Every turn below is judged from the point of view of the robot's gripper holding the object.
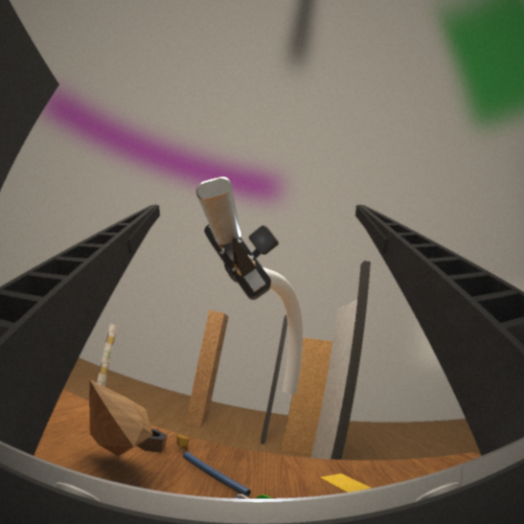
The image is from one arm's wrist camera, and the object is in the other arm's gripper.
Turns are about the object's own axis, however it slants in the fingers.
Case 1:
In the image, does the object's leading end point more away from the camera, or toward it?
Toward

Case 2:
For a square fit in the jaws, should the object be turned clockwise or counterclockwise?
Clockwise
